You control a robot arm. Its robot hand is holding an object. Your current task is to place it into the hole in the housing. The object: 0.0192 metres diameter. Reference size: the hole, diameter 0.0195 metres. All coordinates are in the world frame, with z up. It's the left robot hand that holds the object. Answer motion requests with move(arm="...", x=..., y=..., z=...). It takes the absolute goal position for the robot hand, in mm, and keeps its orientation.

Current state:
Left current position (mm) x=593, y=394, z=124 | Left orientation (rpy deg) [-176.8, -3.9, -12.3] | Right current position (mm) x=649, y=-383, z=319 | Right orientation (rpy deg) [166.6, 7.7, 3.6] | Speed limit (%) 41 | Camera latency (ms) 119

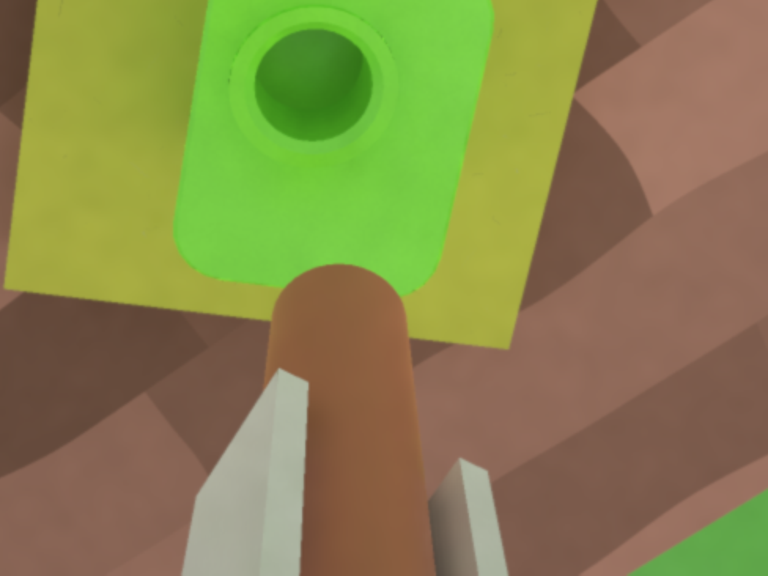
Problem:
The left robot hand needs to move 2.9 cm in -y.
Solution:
move(arm="left", x=593, y=365, z=124)
